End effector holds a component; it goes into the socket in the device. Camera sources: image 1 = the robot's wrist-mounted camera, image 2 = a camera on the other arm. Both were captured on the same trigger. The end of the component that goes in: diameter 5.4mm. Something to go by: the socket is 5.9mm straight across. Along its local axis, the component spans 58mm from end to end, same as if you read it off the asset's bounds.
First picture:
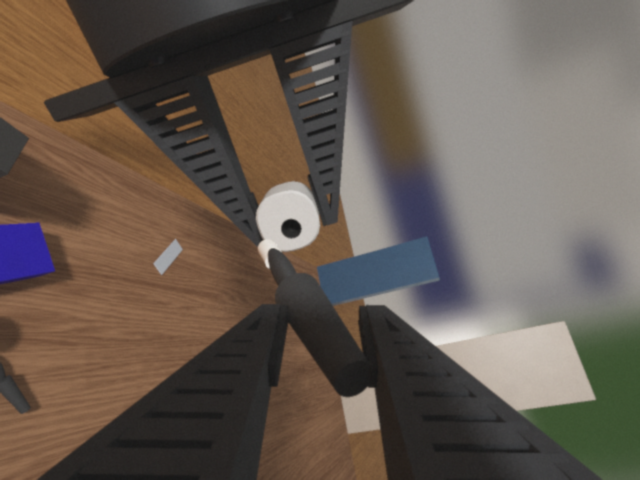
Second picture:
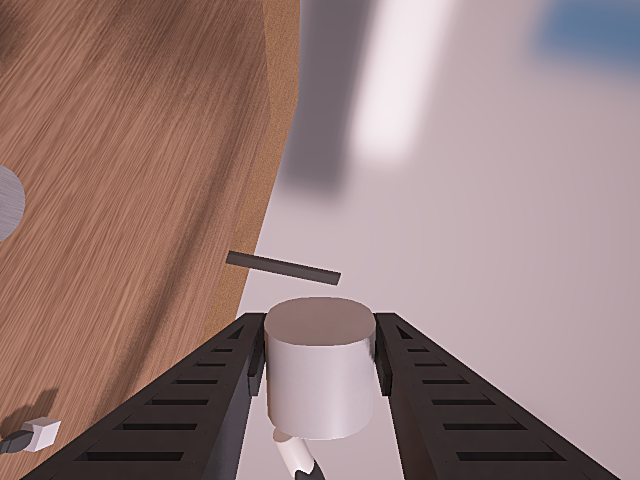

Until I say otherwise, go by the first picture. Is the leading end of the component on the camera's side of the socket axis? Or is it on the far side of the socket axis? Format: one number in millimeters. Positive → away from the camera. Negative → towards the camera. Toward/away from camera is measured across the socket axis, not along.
+4.8
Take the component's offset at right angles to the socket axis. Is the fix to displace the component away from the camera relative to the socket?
No
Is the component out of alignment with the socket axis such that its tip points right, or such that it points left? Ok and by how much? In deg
left, 19.0°
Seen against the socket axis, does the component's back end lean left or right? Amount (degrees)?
right, 19.0°
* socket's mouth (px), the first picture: (291, 228)
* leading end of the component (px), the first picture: (266, 247)
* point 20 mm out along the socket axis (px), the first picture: (287, 251)
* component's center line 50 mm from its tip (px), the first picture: (333, 347)
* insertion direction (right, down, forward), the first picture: [-0.02, -0.32, 0.95]
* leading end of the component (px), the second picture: (285, 430)
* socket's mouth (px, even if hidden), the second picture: (321, 394)
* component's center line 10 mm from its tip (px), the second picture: (301, 464)
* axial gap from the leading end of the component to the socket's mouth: 8.9 mm
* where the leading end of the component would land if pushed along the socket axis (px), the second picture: (284, 391)
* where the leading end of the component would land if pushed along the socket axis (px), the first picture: (270, 238)
